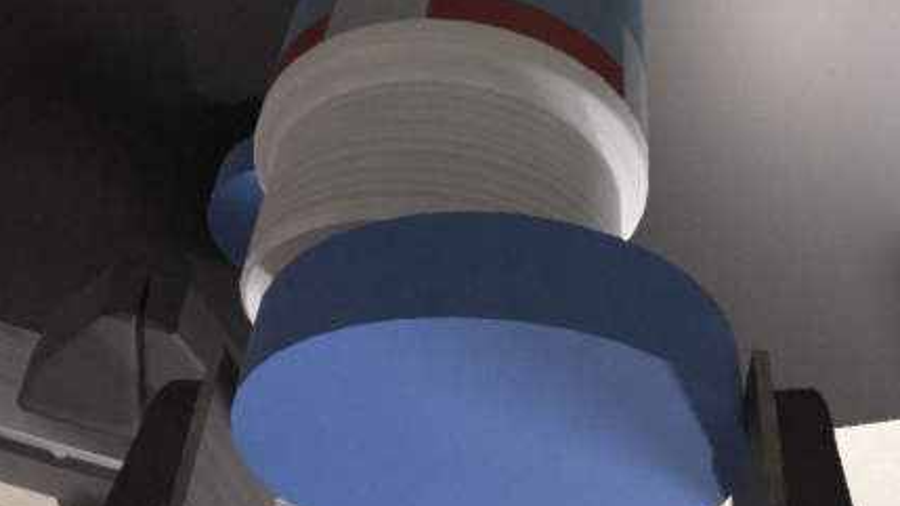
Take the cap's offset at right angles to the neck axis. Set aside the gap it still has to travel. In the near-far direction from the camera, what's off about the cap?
It's too near the camera.
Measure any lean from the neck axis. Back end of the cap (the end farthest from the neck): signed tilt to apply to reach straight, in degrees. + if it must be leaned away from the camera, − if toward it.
5°
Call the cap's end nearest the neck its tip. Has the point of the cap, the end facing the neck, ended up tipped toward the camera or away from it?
Away from it
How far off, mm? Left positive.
-7.8 mm
